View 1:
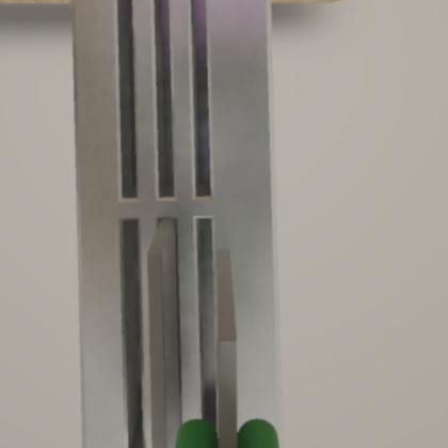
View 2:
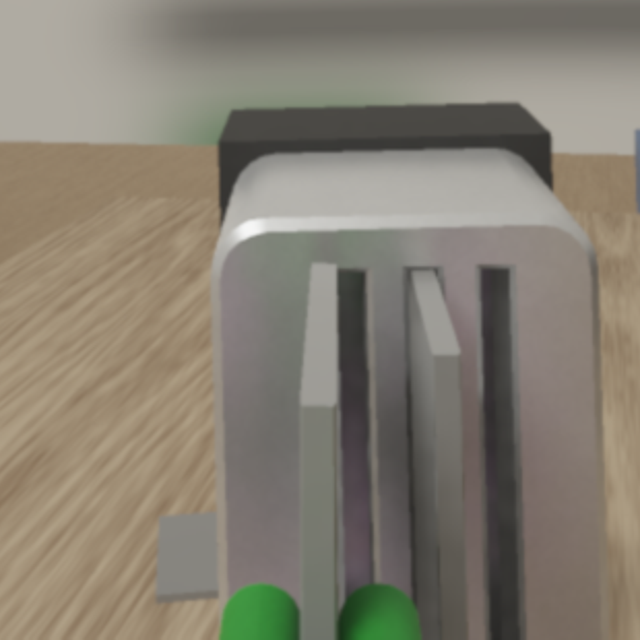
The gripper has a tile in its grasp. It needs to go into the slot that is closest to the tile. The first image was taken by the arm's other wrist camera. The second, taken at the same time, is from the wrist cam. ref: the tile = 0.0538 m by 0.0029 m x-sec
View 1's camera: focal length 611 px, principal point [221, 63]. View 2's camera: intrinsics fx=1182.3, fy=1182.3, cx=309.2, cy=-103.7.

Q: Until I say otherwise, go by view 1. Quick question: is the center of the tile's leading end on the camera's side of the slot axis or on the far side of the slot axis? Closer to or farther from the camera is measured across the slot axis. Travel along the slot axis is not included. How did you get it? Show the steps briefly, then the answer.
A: View 1: leading end at [223, 370], slot at [206, 336]
View 2: leading end at [325, 503], slot at [357, 500]
Let g be the gap along the axis, d the offset away from view 1's camera, and s the offset to the right in view 1
s ≈ 4.1 mm
In view 1 it looks 6.7 mm out along the axis: 0.4 g + 0.92 d - 0.03 s = 6.7
In view 2 it looks 0.1 mm out along the axis: 0.45 g - 0.89 d - 0.09 s = 0.1
Solving: g = 8.4 mm, d = 3.7 mm
Answer: Far side
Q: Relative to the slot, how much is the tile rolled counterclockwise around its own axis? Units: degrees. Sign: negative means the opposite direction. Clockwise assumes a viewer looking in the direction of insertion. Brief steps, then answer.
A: Across its leading end, its midline runs from [217, 370] to [230, 370]
Matched to the slot, that would run from [217, 371] to [230, 370]
So it's rolled about 1° clockwise
Answer: -1
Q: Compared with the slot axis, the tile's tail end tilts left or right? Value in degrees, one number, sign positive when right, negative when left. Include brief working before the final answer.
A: Leading end at [223, 370]
20 mm back along its center line: [225, 427]
If it were straight, that would be at [223, 423]
The difference has a component of 2.1 px right
At about 5.35 px/mm, that's 2.1 / 5.35 = 0.4 mm
Its tail end leans asin(0.4 / 20) = 1° that way, so its leading end points left
Answer: 1
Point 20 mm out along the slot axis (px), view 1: [203, 379]
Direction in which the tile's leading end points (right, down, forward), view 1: [-0.01, -0.02, 1.00]
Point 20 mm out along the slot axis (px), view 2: [364, 597]
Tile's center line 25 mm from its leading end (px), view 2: [322, 630]
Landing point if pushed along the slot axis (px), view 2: [324, 468]
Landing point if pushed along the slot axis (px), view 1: [223, 352]
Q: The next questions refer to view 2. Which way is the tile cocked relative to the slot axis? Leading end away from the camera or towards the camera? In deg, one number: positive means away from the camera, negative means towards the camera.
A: 2
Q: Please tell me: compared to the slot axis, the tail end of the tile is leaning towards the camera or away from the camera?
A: Towards
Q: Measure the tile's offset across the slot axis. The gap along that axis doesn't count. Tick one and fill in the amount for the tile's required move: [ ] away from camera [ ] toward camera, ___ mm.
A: Away from camera, 4.0 mm
